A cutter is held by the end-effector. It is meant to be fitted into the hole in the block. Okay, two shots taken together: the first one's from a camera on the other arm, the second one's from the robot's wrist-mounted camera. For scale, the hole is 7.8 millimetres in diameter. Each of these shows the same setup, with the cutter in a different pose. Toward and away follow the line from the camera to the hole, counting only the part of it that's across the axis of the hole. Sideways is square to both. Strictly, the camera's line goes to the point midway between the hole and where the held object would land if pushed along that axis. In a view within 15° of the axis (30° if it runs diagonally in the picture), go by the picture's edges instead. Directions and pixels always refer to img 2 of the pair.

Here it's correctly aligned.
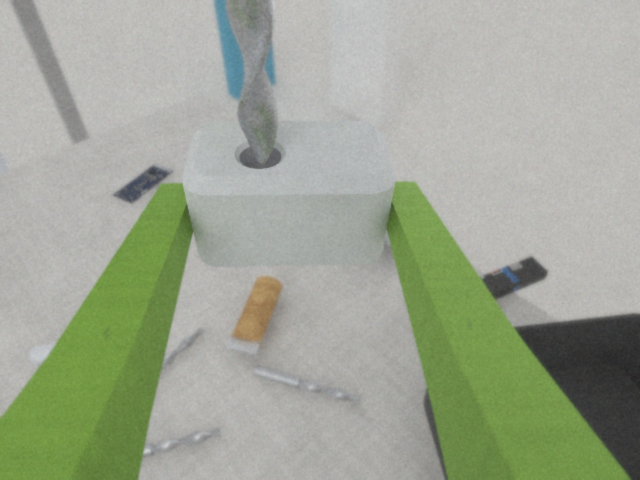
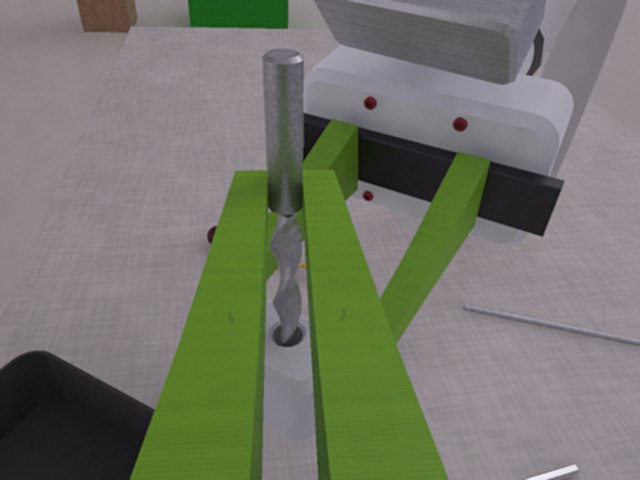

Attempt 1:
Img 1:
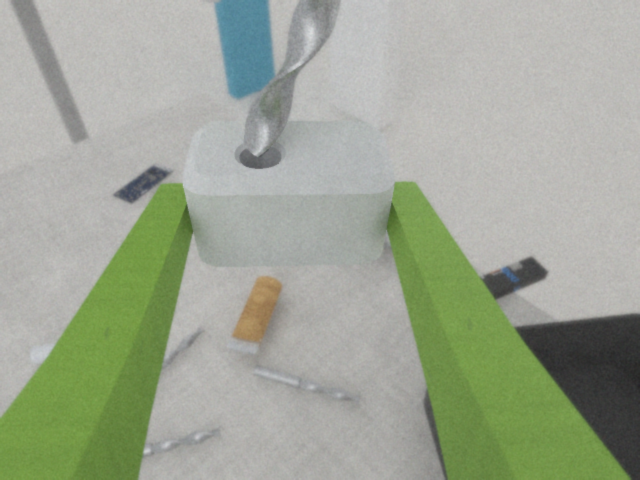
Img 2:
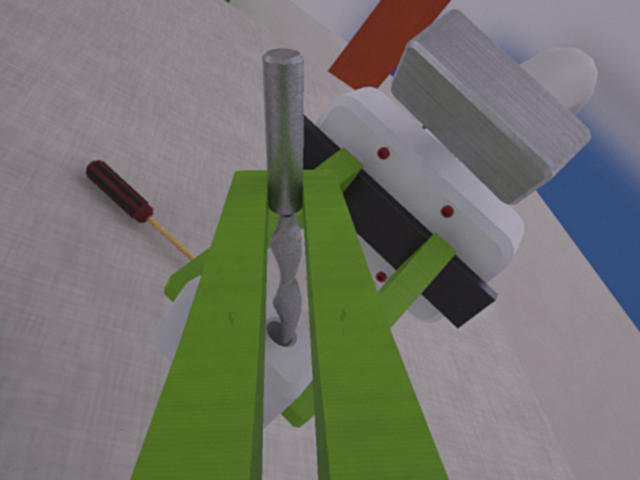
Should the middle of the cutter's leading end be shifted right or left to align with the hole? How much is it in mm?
left, 1.3 mm
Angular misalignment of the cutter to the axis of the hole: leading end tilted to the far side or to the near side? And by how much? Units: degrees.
far side, 18.2 degrees
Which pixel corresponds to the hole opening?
x=281, y=331

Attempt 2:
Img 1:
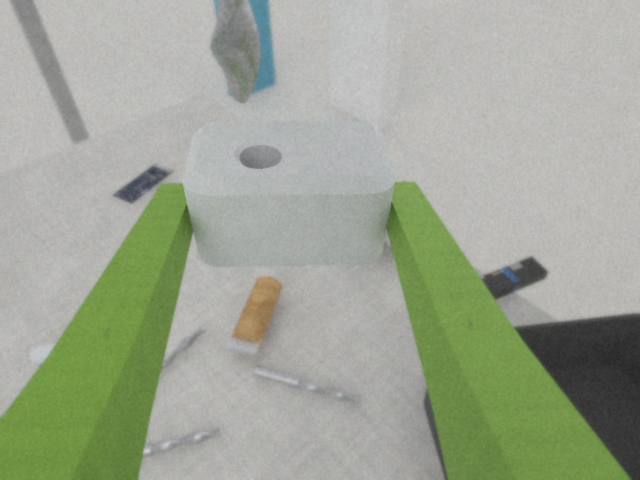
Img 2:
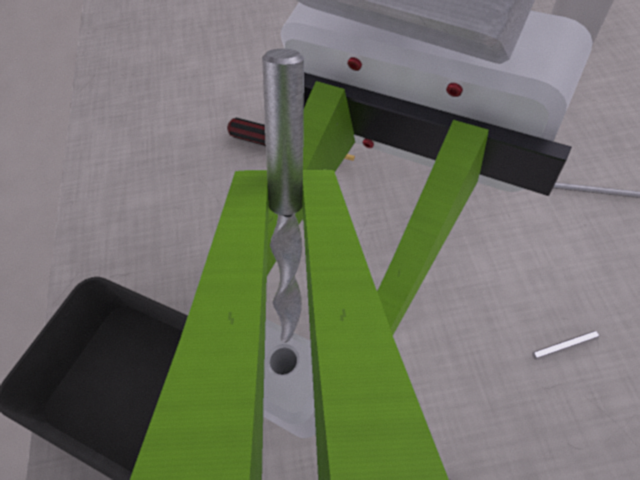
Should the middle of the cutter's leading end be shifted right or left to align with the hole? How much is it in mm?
left, 4.3 mm
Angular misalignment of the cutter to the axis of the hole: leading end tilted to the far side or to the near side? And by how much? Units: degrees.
near side, 14.8 degrees
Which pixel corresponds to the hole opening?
x=282, y=360

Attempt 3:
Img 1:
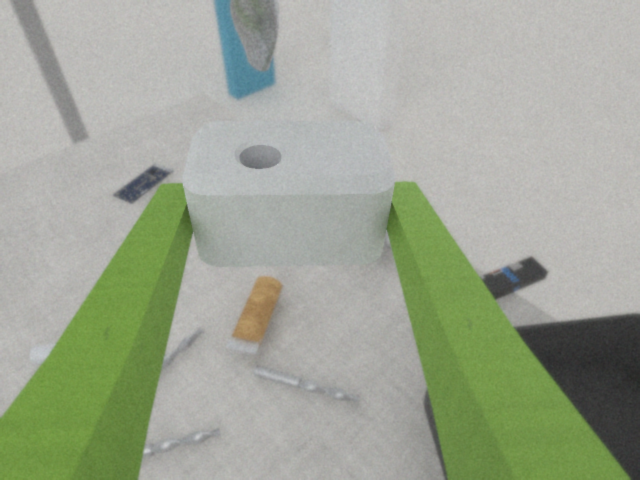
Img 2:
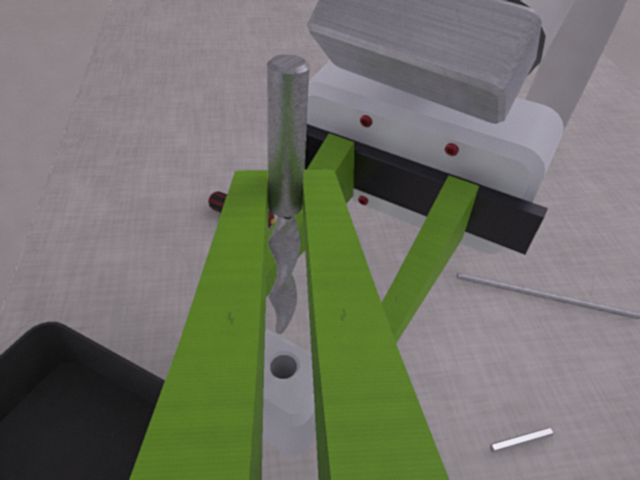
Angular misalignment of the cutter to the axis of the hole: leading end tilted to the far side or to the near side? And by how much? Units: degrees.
near side, 2.6 degrees
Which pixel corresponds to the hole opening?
x=283, y=365

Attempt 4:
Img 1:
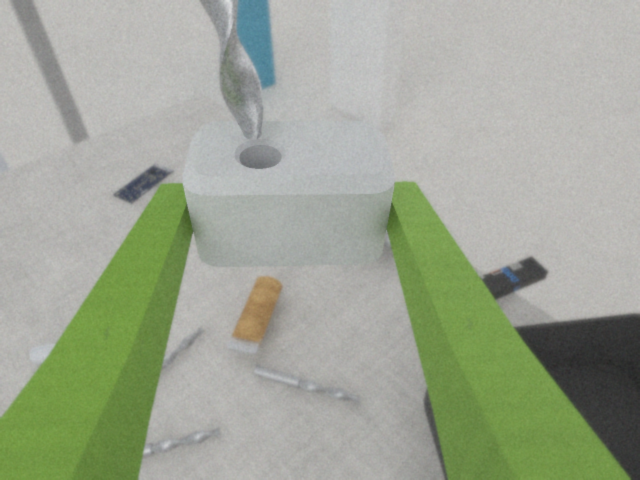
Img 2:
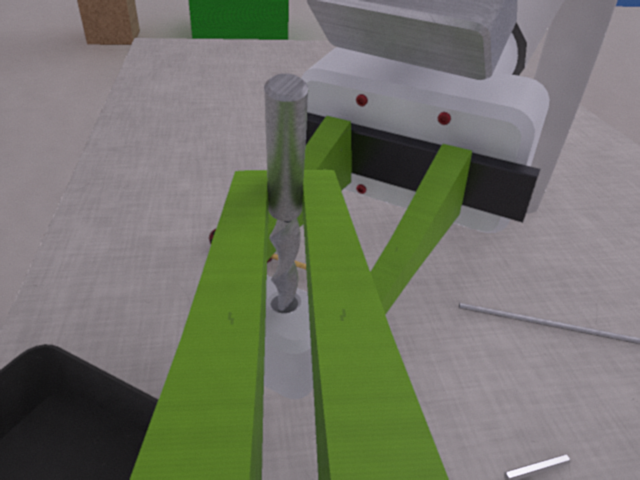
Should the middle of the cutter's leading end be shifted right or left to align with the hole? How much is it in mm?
0.0 mm
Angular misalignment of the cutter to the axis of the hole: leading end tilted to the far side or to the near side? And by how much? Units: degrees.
far side, 17.4 degrees
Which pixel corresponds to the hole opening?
x=284, y=301

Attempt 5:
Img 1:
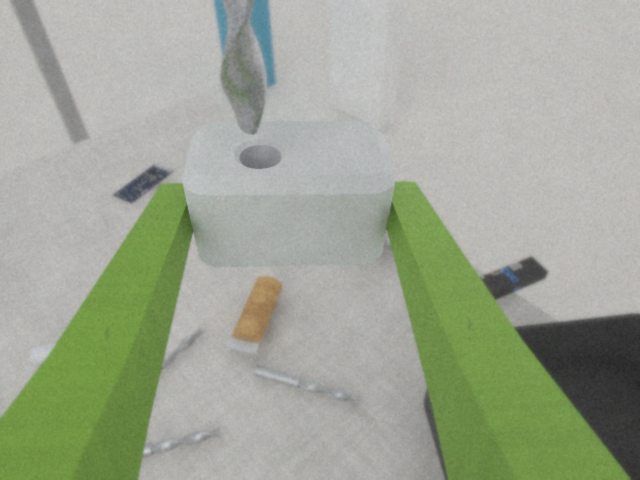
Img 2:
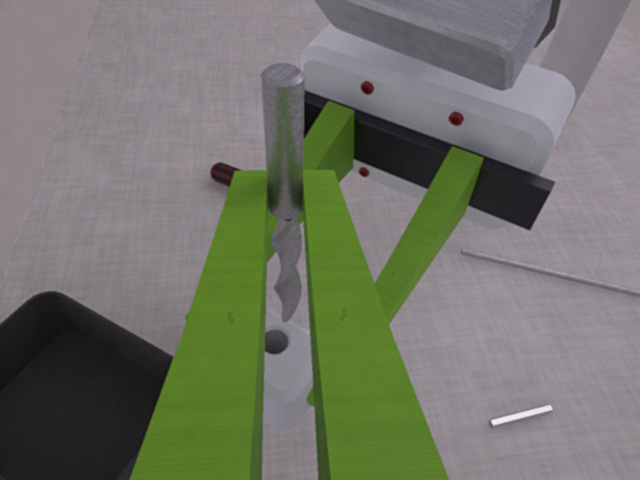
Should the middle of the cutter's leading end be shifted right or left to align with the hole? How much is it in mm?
left, 3.9 mm
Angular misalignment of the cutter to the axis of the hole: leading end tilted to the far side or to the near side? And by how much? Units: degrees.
0.0 degrees
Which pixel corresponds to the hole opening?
x=274, y=340
